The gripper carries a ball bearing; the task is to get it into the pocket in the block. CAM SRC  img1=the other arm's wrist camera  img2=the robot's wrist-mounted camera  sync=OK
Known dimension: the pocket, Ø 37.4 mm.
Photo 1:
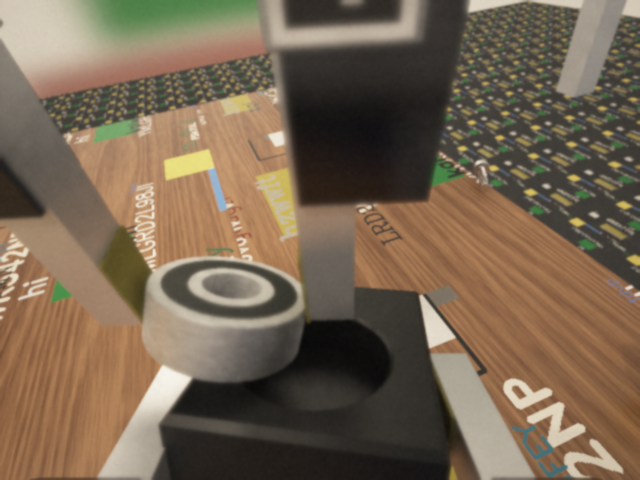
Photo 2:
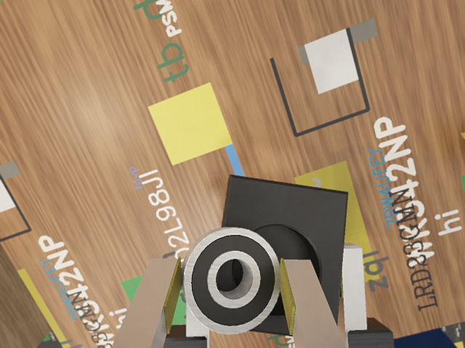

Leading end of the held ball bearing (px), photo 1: (225, 332)
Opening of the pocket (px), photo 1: (314, 350)
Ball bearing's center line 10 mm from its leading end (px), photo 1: (230, 295)
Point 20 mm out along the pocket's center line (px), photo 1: (314, 276)
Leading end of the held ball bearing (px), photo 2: (226, 273)
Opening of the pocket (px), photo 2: (277, 270)
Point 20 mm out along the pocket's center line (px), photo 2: (289, 282)
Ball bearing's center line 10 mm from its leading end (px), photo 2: (232, 277)
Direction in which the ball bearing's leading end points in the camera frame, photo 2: [-0.25, 0.19, 0.95]
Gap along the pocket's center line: 4.8 mm
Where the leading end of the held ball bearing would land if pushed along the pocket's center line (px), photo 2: (226, 270)
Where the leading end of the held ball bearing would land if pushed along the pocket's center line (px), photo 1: (226, 348)

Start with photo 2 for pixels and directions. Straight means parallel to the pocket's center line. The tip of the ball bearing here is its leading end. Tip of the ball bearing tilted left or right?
Left

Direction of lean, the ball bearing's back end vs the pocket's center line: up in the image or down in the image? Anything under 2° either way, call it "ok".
Up

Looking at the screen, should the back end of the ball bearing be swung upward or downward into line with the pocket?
downward

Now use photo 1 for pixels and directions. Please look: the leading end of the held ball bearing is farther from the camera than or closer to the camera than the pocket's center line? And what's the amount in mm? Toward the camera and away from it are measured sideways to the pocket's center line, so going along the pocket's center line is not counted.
Farther, 3.8 mm

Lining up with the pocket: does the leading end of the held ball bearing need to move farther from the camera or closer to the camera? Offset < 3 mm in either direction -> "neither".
Closer
